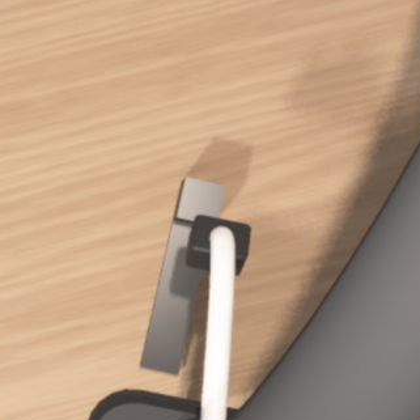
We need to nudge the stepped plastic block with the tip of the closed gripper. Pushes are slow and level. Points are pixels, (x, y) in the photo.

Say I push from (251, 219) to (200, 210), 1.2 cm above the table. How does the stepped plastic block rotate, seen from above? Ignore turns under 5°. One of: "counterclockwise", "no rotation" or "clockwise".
counterclockwise
